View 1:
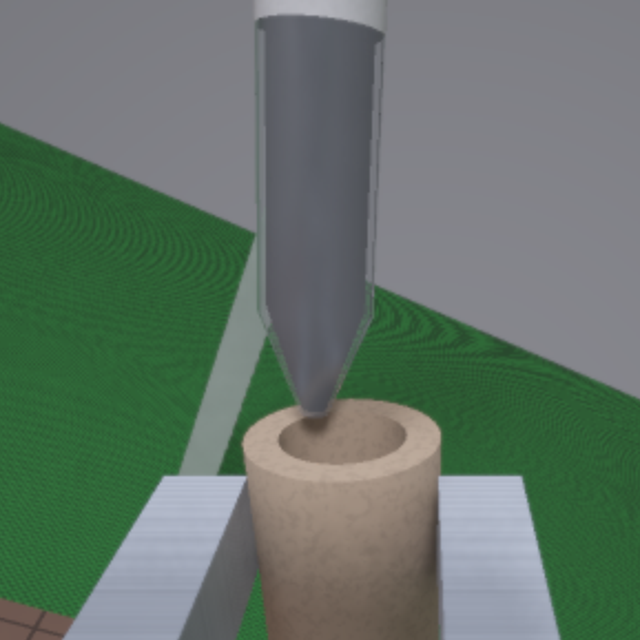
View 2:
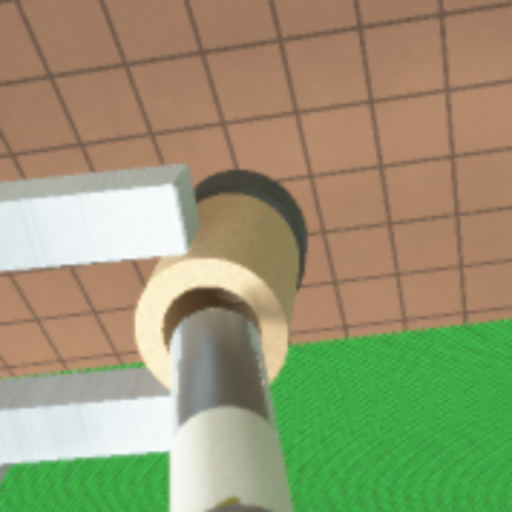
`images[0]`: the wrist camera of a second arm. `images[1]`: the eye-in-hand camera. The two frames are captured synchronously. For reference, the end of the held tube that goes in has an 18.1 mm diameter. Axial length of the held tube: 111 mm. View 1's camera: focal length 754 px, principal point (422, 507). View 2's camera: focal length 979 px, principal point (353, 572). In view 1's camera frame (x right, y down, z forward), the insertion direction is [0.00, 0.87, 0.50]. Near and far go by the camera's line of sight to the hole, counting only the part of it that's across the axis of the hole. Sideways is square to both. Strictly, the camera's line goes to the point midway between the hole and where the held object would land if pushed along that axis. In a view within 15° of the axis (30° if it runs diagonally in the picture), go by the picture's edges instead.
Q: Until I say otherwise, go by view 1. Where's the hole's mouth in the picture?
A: (342, 435)
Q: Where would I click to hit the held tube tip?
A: (314, 414)
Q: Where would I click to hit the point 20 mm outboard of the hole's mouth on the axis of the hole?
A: (335, 316)
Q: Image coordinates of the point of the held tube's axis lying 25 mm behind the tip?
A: (316, 256)
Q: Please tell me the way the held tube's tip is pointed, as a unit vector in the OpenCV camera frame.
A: [-0.07, 0.93, 0.36]
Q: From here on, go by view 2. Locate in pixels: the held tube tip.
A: (213, 317)
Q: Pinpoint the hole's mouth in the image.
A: (211, 334)
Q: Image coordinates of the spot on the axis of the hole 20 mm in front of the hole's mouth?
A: (199, 373)
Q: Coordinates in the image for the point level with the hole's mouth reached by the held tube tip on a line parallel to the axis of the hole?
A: (215, 312)
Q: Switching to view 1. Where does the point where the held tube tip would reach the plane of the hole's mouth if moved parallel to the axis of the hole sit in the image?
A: (315, 431)
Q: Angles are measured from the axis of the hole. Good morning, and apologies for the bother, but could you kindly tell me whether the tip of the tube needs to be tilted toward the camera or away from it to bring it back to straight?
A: Away
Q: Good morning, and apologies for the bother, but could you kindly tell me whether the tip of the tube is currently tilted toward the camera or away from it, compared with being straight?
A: Toward
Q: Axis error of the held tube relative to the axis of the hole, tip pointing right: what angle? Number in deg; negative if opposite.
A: -5
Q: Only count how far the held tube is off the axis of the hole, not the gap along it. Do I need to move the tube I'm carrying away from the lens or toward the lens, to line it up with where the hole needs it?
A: I need to move it toward the lens.
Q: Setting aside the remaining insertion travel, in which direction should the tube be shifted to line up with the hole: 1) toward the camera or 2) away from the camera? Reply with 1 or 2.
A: 1
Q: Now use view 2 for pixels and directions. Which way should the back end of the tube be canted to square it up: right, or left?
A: It should be canted left.
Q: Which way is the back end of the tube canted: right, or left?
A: It's canted right.
